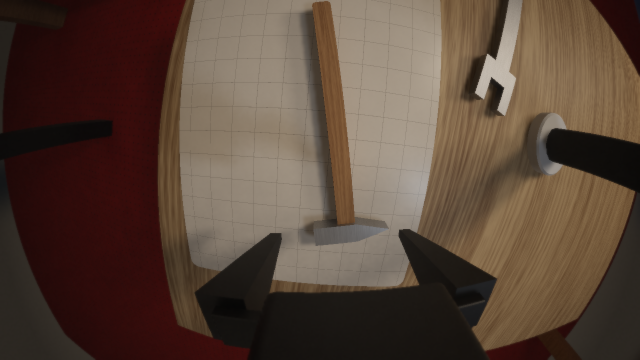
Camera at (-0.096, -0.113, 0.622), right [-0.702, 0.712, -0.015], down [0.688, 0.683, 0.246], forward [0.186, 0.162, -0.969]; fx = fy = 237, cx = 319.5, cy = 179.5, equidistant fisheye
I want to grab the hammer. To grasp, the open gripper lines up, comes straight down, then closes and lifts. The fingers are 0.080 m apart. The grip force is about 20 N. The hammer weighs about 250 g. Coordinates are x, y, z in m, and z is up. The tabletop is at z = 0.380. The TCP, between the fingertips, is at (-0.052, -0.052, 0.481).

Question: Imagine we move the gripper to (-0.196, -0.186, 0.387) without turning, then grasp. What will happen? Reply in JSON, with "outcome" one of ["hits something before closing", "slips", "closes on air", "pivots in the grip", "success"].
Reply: {"outcome": "pivots in the grip"}

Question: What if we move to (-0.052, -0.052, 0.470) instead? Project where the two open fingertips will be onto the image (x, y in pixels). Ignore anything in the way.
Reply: (284, 229) and (394, 226)

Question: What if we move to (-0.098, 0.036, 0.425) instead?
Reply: (393, 234) and (463, 228)
